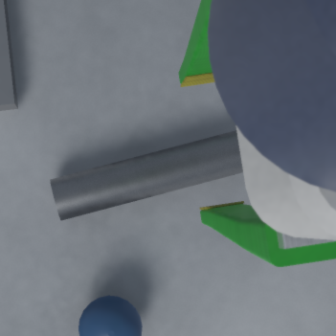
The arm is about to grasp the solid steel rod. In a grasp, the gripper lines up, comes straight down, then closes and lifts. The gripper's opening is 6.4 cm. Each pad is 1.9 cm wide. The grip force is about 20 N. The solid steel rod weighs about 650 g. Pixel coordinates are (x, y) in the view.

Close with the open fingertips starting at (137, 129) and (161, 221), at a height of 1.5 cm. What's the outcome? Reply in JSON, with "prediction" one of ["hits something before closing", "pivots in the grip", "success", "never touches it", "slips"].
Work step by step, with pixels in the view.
Way in: clear.
The fingers overlap it by 1.4 cm from their tips.
Width at the pads: 2.8 cm
Once gripped, the pads press on it about 5° from head-on.
Weight: about 650 g
Center of mass: (149, 175), 0.0 cm horizontally from the middle of where it's gripped
The pads can hold that.
Answer: {"prediction": "success"}
